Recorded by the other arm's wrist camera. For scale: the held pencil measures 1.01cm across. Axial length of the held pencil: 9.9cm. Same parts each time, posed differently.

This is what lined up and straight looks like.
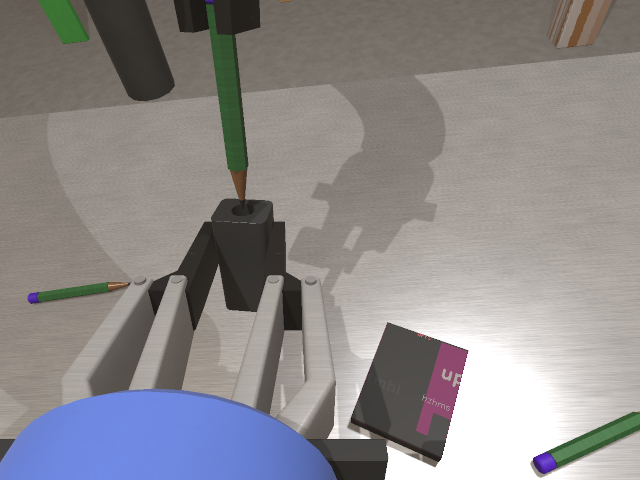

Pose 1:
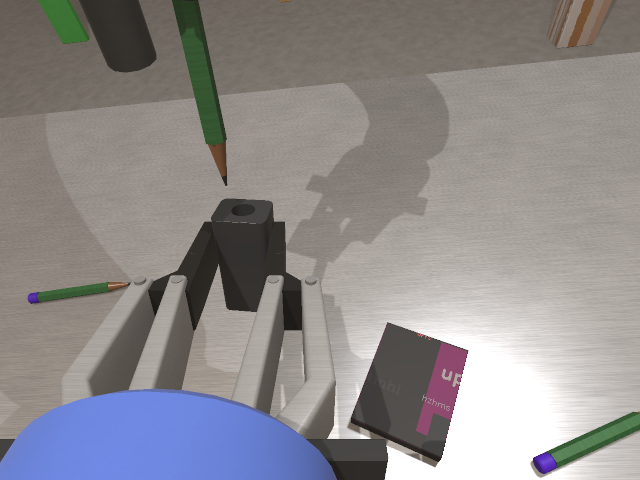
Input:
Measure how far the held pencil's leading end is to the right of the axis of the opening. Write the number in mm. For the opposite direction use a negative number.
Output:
-7
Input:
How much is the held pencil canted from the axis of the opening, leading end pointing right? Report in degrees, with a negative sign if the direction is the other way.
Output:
4
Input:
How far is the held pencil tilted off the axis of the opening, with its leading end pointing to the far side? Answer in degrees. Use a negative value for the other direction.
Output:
-3
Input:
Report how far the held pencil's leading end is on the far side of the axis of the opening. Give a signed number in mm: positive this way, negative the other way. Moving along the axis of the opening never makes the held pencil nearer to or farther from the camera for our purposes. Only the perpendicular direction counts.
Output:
5
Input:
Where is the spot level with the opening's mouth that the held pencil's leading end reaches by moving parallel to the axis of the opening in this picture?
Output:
[229, 206]

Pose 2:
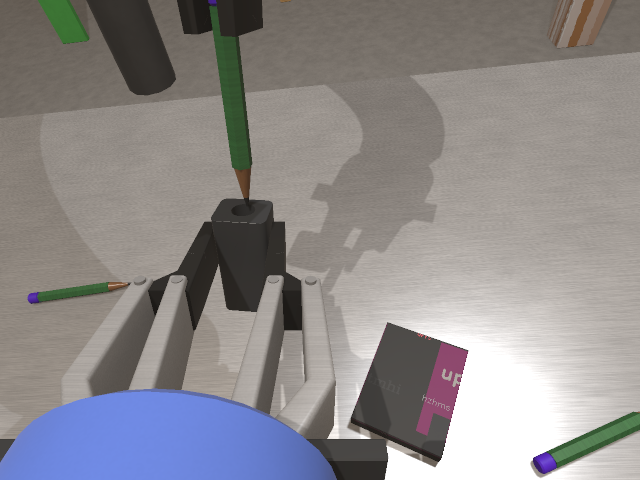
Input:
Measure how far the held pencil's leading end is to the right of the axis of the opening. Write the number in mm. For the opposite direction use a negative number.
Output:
2
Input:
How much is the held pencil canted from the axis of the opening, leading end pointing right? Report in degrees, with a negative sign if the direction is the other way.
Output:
1
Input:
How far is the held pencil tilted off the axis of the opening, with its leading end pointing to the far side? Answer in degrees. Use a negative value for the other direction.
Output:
1
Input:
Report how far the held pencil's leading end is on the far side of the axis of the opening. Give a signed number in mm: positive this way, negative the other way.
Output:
3
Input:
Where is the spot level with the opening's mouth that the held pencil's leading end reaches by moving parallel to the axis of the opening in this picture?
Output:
[247, 206]

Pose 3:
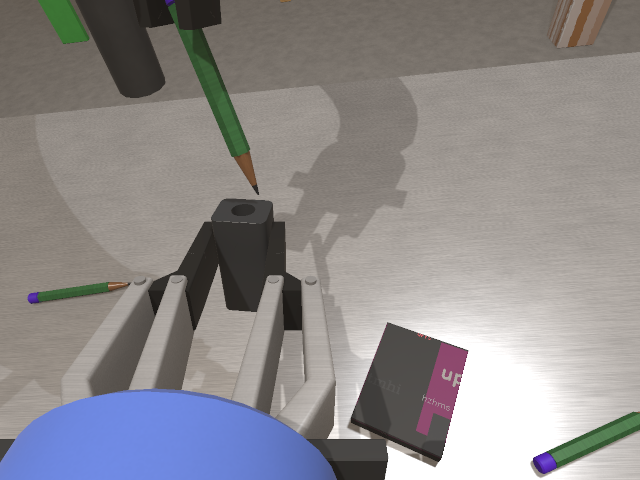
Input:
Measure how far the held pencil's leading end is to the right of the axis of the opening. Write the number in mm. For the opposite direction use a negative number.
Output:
8
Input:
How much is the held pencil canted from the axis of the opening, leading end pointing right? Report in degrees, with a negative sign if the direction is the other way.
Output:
17
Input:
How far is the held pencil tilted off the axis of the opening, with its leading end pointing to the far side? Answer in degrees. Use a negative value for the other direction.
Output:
-12
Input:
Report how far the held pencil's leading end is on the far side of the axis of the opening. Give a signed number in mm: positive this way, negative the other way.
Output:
5
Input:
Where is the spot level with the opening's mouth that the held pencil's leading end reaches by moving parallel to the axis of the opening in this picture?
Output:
[259, 203]

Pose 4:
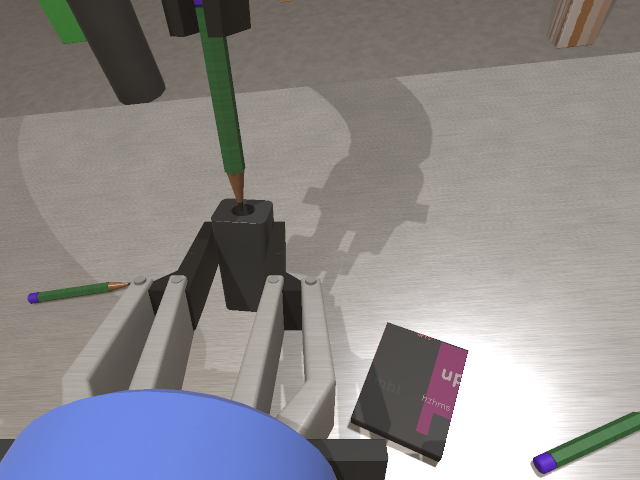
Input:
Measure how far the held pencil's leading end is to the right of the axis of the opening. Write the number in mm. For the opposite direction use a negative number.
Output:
-1
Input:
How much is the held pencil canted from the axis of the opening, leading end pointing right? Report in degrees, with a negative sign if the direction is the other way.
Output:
2
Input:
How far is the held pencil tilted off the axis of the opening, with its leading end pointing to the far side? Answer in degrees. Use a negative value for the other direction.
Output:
0
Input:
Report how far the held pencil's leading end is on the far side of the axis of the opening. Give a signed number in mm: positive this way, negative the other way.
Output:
-1
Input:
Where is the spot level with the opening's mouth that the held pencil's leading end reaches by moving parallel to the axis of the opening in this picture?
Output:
[241, 211]

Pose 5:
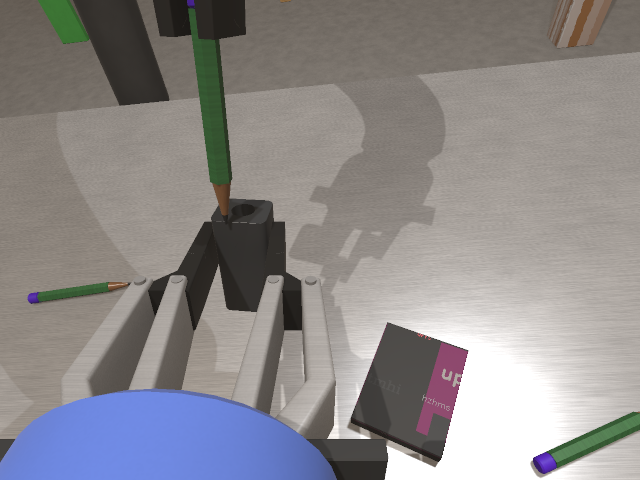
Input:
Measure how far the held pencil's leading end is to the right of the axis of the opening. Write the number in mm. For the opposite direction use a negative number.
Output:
-9
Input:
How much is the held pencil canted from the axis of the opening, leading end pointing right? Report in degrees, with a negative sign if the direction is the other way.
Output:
-2
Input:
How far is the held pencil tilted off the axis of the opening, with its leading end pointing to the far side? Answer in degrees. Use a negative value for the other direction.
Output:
-2
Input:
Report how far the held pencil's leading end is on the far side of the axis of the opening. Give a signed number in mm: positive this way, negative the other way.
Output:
-12
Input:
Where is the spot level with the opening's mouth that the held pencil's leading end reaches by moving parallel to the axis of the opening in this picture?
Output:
[226, 224]

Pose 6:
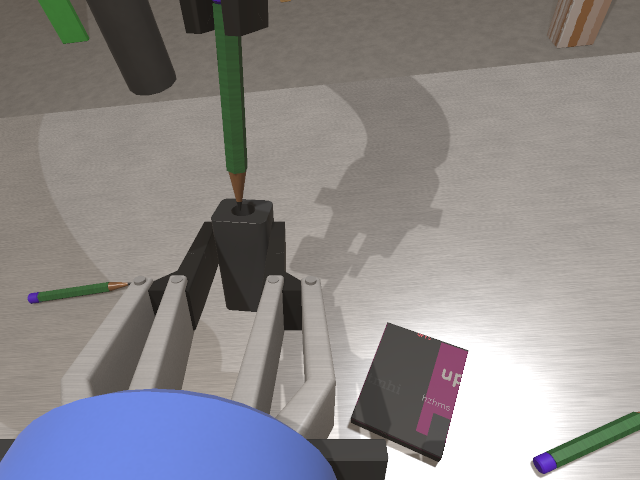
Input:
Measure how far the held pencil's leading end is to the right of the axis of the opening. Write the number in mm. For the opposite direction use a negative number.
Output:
-2
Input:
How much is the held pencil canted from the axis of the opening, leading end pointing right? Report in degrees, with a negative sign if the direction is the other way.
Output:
-3
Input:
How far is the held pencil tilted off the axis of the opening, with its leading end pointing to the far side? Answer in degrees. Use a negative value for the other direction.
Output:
2
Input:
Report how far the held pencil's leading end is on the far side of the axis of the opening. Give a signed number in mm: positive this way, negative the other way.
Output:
-2
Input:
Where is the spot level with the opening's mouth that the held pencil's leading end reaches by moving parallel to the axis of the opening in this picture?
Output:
[240, 212]

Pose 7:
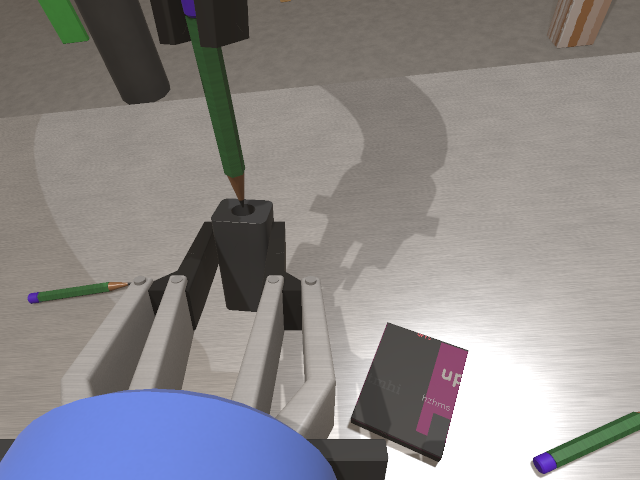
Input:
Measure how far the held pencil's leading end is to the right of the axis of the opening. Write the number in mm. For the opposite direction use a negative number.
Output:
0
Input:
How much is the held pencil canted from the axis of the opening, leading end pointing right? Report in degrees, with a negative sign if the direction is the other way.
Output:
5
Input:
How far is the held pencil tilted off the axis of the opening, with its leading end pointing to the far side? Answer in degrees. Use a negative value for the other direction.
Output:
12
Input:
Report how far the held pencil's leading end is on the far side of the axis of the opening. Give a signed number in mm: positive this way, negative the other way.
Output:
0
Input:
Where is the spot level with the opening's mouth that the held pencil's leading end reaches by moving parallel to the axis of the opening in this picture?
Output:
[243, 209]
